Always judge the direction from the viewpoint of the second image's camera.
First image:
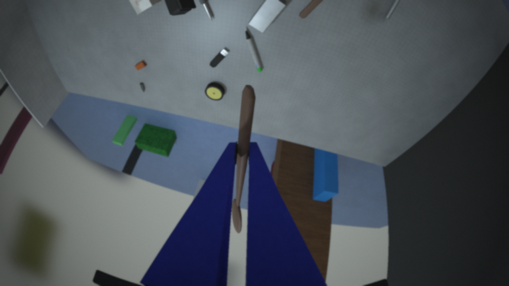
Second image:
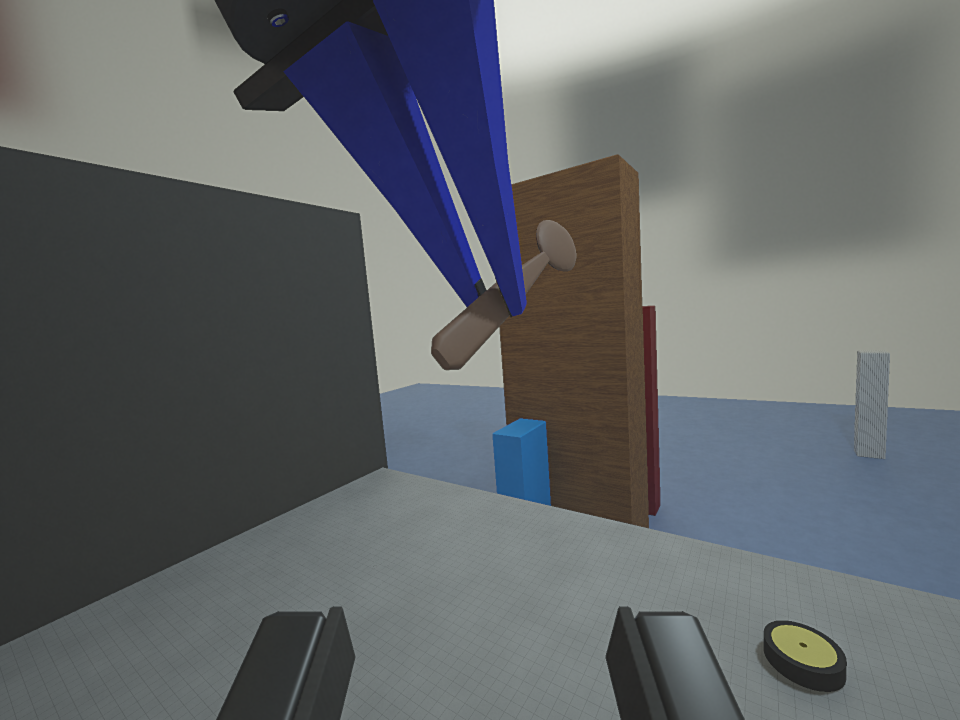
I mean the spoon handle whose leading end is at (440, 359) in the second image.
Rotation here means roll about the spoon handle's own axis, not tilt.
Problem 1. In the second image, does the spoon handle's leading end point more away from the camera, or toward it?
Toward

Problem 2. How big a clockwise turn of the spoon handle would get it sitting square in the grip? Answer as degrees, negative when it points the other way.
17
